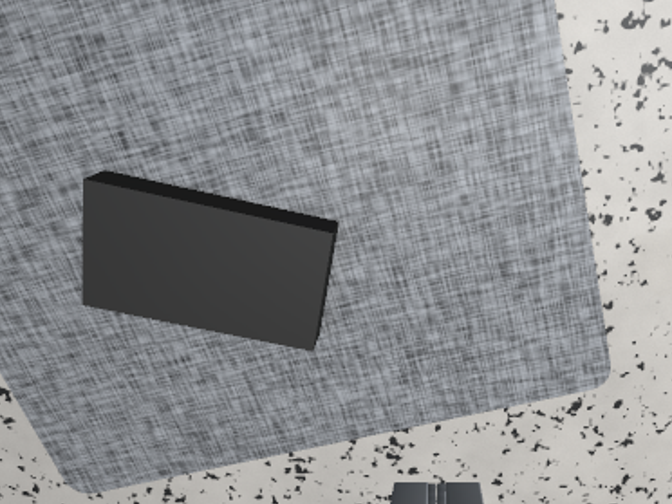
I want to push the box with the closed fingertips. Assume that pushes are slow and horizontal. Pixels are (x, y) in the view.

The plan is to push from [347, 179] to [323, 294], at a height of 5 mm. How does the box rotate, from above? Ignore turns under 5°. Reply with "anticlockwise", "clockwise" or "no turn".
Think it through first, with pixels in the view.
In the view, it goes mostly down.
The center of mass is at [211, 263]. Projected to the push's height, it's at [214, 259].
The push's line passes right of the center of mass.
Pushing down, right of the center of mass, turns it clockwise.
Answer: clockwise
